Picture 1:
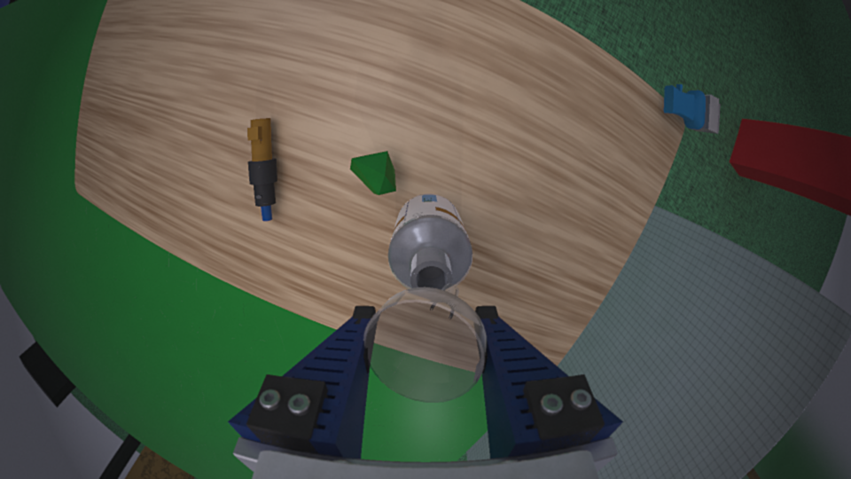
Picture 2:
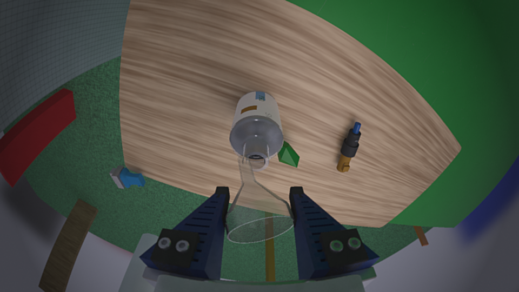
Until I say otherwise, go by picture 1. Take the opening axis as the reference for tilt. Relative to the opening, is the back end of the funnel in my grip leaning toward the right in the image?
No

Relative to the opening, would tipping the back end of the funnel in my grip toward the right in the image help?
Yes

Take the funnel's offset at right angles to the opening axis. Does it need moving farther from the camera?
No.

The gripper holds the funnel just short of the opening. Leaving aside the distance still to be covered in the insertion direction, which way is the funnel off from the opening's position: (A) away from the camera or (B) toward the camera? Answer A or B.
A

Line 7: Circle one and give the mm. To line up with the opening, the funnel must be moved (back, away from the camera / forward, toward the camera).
Forward, toward the camera, 6 mm

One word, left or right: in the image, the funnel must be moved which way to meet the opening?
left

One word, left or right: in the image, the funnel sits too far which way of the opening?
right

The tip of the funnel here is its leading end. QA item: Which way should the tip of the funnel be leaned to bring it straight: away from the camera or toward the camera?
The tip should be leaned 9° toward the camera.

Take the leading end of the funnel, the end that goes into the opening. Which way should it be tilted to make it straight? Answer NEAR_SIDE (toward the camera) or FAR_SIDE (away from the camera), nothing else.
NEAR_SIDE

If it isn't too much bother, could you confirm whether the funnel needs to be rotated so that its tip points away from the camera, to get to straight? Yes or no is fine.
No
